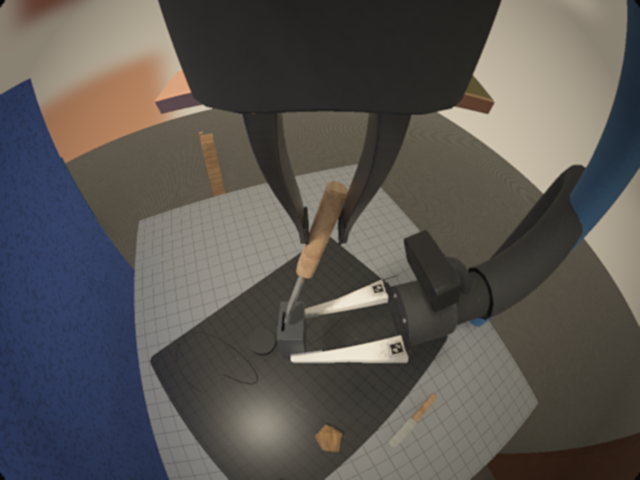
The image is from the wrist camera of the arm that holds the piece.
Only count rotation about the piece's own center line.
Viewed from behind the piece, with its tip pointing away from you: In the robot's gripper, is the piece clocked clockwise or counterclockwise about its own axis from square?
clockwise

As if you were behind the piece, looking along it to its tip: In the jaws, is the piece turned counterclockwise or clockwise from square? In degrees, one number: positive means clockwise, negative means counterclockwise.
5
